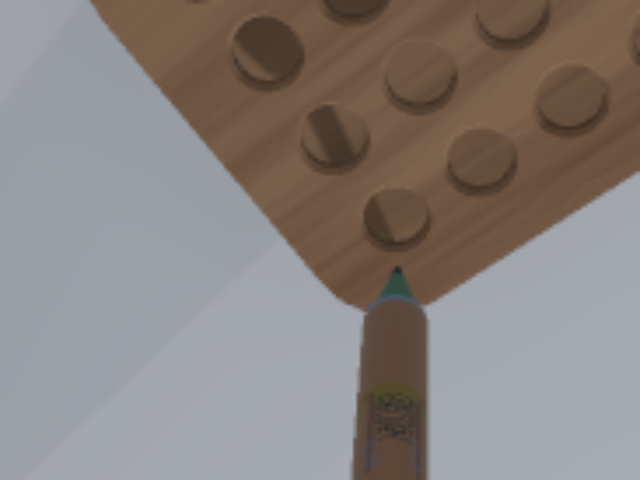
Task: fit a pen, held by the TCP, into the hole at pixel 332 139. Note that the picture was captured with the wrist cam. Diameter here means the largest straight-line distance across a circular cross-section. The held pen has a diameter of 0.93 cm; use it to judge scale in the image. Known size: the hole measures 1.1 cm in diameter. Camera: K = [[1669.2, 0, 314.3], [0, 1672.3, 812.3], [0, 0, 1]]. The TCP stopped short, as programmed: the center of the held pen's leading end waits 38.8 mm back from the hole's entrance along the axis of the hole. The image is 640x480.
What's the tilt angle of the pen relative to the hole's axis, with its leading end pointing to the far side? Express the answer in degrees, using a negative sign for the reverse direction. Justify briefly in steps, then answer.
If it were straight, the pen would be seen about 30° from end-on
It's seen about 21° from end-on
Its back end leans 30 - 21 = 9° to the near side, so its leading end points to the far side
Final answer: 9

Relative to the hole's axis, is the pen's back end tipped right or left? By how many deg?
Right, 1°

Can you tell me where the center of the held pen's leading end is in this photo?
[397, 269]

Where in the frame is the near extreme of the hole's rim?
[335, 107]

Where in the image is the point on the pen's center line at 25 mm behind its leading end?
[395, 336]

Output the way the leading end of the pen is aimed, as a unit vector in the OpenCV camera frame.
[0.05, -0.63, 0.78]

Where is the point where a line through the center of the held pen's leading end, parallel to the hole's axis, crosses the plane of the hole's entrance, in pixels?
[408, 146]

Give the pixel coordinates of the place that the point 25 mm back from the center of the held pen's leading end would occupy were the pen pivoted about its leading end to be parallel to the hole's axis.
[389, 362]

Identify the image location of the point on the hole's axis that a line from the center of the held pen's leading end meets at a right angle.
[313, 261]
